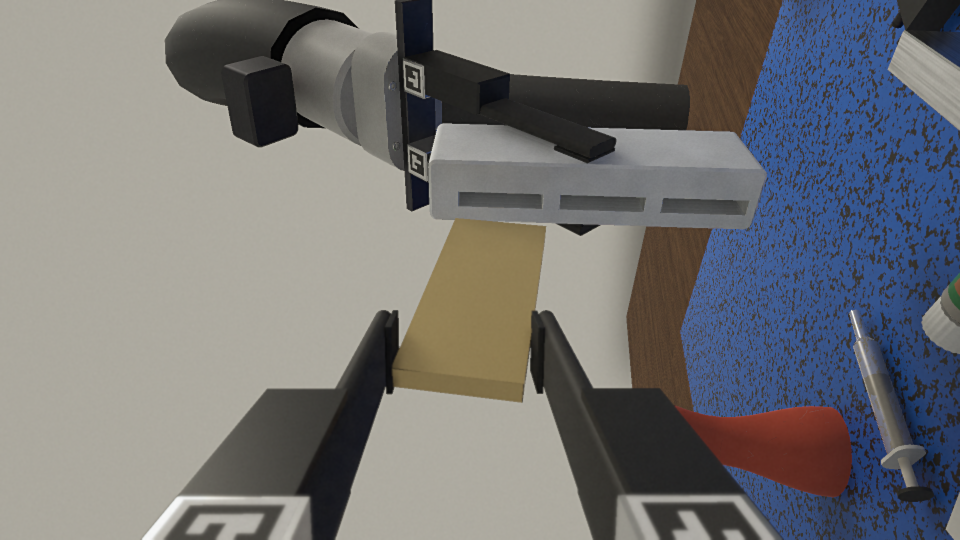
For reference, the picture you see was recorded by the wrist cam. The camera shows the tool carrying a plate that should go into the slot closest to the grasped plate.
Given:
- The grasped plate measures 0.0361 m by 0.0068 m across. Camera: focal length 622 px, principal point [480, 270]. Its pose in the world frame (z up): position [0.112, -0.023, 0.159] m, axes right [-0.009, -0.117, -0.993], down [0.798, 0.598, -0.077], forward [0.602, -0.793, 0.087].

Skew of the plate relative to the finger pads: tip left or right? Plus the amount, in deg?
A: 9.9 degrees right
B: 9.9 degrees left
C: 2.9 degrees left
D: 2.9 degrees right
A
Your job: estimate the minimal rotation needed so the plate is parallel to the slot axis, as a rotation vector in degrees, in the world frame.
[-7, -1, -4]
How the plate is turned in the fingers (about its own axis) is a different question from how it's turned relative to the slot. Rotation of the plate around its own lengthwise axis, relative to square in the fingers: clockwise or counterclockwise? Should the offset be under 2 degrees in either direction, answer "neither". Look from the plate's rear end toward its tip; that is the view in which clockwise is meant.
neither
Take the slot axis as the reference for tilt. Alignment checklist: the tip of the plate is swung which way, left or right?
right
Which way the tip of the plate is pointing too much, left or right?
It points too much to the right.
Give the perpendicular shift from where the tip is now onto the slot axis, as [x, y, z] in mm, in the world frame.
[0.6, 0.0, 0.0]
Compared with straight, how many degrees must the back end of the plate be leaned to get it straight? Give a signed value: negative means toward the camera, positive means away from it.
+3.7°
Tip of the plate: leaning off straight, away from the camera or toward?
Away
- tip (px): [500, 229]
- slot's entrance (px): [500, 200]
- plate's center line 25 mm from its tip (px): [491, 260]
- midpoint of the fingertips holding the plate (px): [465, 340]
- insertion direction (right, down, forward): [0.04, -0.57, 0.82]
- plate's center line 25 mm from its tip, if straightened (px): [499, 264]
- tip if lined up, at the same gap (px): [500, 230]
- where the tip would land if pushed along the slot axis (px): [500, 199]
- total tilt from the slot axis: 7.7 degrees
